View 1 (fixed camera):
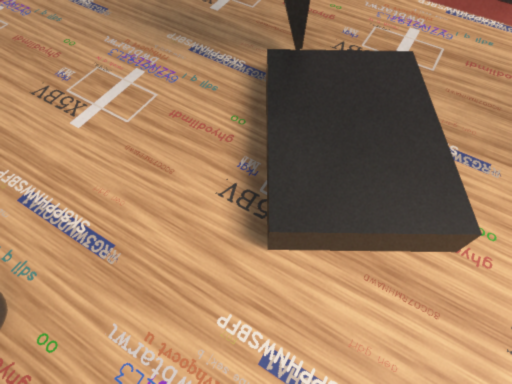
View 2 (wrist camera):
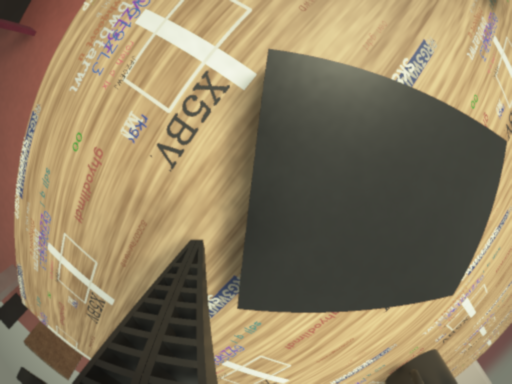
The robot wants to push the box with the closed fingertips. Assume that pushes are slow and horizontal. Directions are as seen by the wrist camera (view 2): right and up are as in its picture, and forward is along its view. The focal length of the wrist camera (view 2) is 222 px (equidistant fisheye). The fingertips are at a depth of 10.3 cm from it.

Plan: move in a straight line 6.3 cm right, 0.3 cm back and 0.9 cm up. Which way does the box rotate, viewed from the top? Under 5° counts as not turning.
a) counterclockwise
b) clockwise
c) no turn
c

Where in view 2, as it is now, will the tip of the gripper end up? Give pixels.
(330, 226)

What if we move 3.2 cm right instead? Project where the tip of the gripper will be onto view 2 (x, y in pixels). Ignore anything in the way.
(264, 245)

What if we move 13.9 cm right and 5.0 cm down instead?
(424, 306)

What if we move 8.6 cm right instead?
(368, 240)

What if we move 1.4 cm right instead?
(226, 245)
